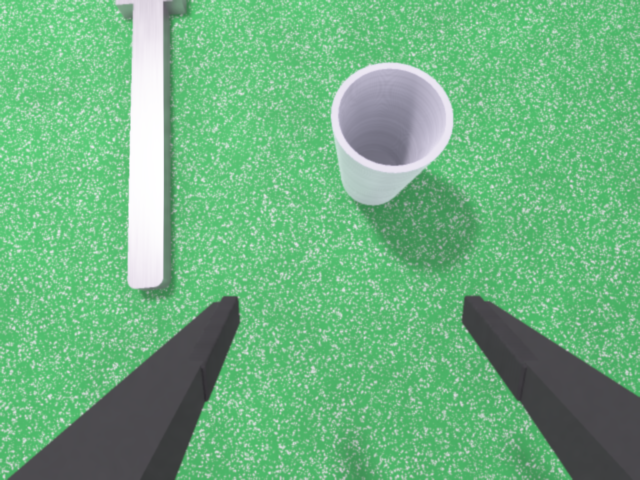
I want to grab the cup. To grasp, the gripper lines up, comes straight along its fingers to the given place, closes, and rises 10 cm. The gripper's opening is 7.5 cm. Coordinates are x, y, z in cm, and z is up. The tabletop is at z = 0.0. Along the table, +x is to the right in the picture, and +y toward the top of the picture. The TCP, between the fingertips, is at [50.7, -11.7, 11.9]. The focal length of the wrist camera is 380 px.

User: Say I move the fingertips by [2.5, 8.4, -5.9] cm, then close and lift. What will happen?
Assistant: It's held firmly, and lifts cleanly.

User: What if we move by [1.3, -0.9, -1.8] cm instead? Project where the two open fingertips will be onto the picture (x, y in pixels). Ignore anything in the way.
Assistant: [281, 335] and [480, 334]

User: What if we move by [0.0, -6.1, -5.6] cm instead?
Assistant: [259, 453] and [428, 453]

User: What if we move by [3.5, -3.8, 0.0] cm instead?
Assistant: [344, 431] and [583, 430]

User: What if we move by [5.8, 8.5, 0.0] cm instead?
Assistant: [398, 87] and [592, 86]
